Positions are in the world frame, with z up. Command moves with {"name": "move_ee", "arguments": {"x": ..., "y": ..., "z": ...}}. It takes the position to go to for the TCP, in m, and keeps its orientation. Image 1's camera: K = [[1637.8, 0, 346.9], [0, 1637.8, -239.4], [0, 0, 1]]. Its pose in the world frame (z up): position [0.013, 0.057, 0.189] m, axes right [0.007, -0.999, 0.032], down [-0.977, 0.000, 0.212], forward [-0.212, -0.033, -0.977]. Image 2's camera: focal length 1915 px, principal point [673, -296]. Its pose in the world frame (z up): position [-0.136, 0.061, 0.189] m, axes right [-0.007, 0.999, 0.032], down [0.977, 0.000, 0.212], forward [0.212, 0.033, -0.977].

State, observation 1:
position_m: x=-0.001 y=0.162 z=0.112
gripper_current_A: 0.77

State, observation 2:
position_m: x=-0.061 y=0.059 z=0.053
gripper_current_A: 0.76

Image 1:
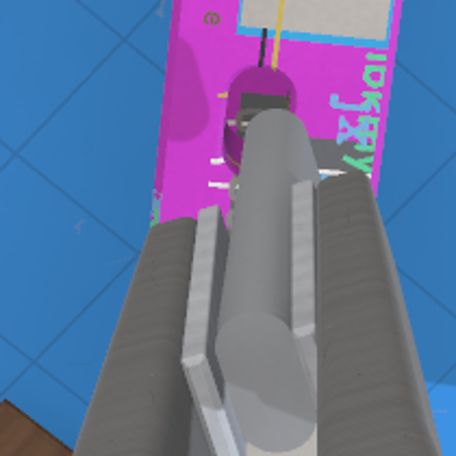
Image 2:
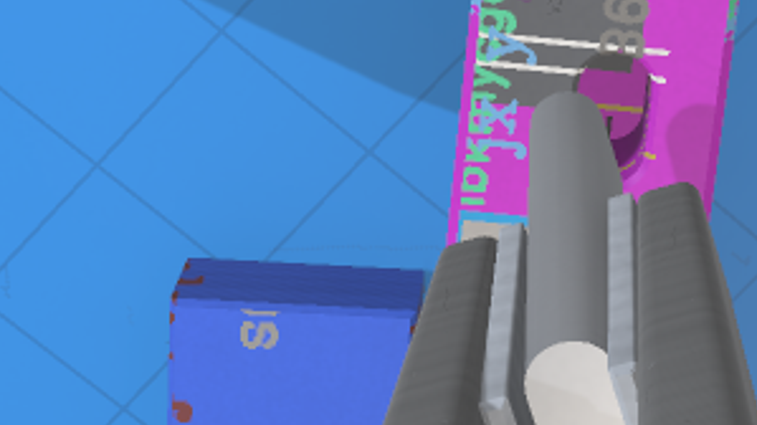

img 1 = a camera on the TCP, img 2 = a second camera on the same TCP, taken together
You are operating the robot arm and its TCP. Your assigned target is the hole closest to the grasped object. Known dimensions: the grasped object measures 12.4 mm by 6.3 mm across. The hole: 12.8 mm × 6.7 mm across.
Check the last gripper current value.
0.76 A
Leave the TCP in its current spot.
{"name": "move_ee", "arguments": {"x": -0.061, "y": 0.059, "z": 0.053}}
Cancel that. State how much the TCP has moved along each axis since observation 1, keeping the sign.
x=-0.060 y=-0.103 z=-0.059
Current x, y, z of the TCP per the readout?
x=-0.061 y=0.059 z=0.053
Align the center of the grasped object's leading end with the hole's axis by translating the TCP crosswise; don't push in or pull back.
{"name": "move_ee", "arguments": {"x": -0.060, "y": 0.062, "z": 0.053}}
